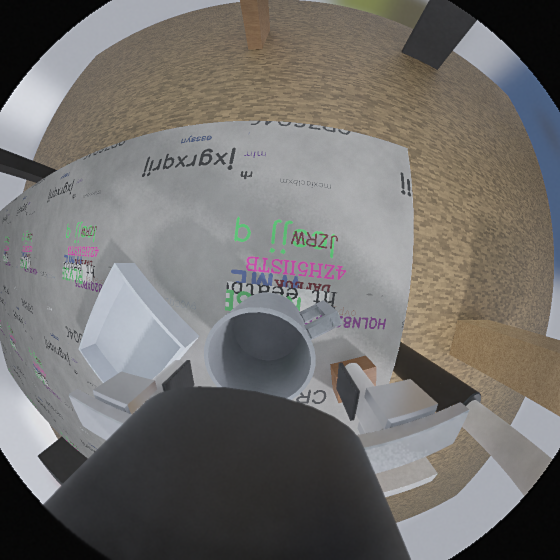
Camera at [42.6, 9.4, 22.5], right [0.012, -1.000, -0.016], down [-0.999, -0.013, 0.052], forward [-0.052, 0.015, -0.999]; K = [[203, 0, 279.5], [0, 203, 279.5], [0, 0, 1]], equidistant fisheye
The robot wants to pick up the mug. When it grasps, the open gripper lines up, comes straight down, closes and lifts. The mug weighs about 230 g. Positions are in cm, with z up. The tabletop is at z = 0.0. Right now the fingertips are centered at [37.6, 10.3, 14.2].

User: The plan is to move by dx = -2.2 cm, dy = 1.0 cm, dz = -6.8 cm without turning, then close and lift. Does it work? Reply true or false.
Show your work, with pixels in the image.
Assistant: Open fingertips: [217, 356] and [301, 358]
Their height above the table: 7.4 cm
Way in: a finger hits the mug at [208, 356].
Answer: false

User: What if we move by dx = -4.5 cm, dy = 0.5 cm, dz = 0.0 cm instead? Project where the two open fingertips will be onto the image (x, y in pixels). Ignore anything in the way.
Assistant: [198, 433] and [318, 439]
